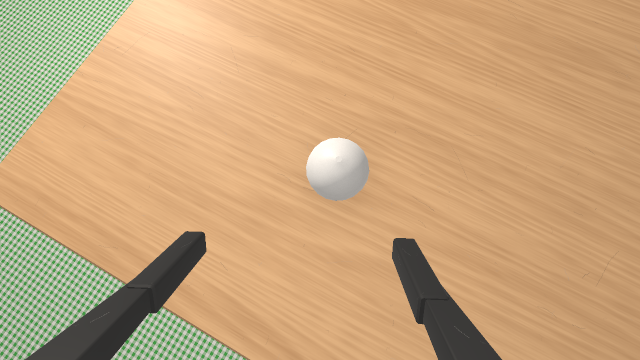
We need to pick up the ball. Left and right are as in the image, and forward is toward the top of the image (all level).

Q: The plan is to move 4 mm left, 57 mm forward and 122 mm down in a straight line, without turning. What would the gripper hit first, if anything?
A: The ball
